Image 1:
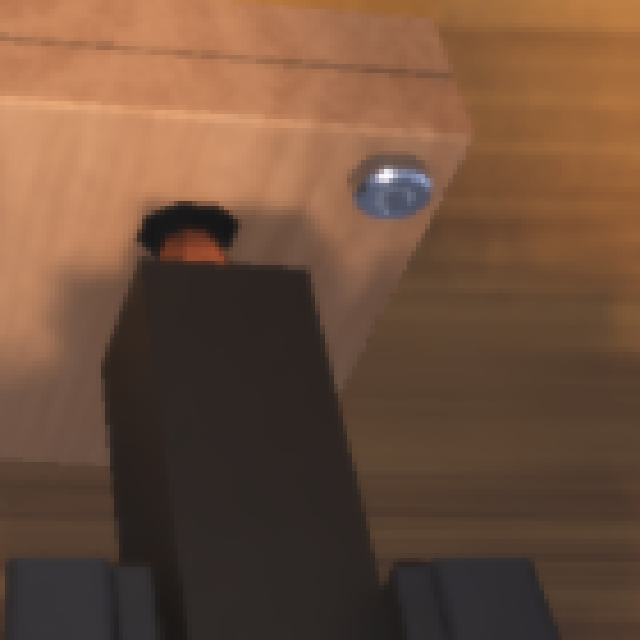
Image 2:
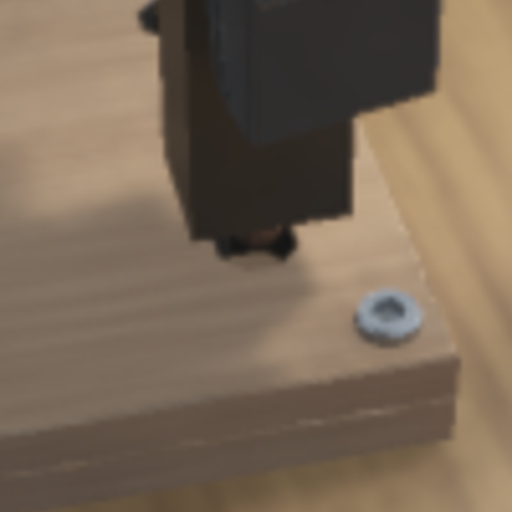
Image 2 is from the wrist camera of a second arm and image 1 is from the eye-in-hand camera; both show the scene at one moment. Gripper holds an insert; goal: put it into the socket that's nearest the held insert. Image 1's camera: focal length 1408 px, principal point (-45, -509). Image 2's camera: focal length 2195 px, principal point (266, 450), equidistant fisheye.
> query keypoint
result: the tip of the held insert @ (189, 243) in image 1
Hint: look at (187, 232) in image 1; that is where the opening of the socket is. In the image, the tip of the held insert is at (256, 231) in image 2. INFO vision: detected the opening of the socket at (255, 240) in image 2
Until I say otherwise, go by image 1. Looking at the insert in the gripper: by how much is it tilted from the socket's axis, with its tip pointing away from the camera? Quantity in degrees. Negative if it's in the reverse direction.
-1

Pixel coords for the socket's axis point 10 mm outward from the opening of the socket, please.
(207, 357)

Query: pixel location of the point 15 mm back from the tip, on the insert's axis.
(221, 444)

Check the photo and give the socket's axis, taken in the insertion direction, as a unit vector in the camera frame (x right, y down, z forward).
[-0.01, -0.51, 0.86]

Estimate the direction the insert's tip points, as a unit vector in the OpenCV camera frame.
[-0.01, -0.52, 0.86]

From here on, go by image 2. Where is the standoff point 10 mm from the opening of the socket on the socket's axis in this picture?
(255, 161)

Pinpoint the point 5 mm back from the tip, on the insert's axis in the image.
(256, 192)

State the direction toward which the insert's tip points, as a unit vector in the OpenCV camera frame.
[0.00, 0.67, 0.74]

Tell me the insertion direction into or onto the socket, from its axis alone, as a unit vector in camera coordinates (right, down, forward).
[0.00, 0.68, 0.74]

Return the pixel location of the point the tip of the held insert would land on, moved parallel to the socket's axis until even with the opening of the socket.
(256, 239)

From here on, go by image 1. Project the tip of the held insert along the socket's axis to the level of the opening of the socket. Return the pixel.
(187, 231)
